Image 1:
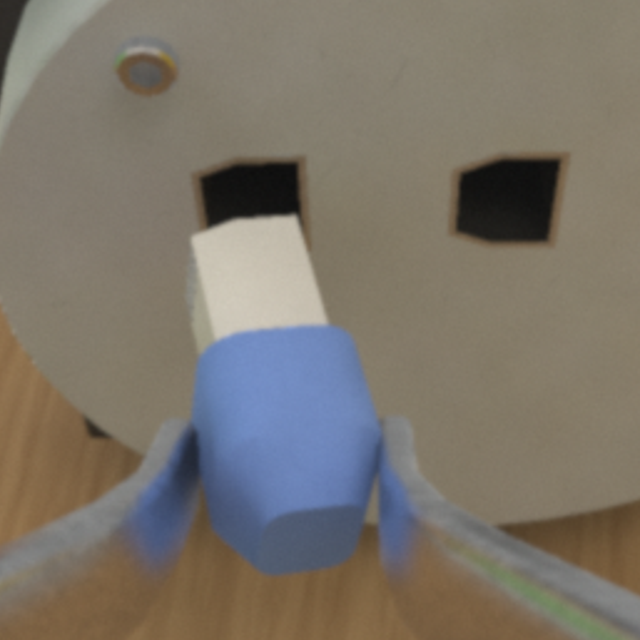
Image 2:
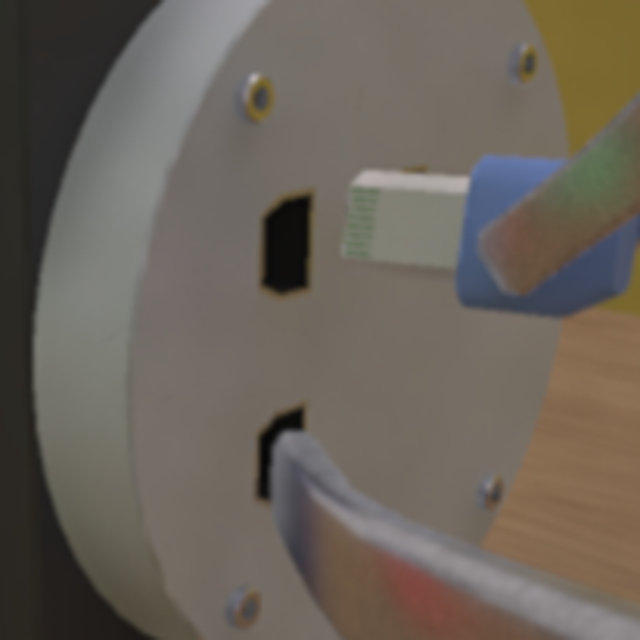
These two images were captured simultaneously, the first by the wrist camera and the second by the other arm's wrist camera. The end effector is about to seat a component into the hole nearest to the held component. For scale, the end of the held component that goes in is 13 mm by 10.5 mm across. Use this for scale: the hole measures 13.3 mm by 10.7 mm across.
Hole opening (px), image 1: (252, 206)
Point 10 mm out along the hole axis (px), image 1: (249, 275)
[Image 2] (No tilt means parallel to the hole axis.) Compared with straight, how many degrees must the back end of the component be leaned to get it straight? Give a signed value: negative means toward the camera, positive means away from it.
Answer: -13.2°
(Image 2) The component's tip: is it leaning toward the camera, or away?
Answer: toward
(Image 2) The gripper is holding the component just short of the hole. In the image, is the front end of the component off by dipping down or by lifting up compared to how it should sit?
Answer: down
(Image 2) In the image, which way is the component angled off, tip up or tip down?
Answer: Tip down
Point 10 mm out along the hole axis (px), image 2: (347, 254)
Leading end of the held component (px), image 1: (238, 261)
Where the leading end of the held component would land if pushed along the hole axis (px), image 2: (284, 213)
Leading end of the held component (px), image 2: (359, 221)
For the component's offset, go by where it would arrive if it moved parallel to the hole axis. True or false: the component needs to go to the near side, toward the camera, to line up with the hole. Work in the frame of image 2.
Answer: False
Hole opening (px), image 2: (286, 246)
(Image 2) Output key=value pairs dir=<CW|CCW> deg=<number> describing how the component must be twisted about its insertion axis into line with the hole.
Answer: dir=CCW deg=9.9
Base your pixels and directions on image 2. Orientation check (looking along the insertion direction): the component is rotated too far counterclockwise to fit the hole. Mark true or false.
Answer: False
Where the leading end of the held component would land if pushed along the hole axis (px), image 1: (242, 175)
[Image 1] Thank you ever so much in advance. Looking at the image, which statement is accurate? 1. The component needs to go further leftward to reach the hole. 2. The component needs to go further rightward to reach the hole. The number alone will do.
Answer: 2
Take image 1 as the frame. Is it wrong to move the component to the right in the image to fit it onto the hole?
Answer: No
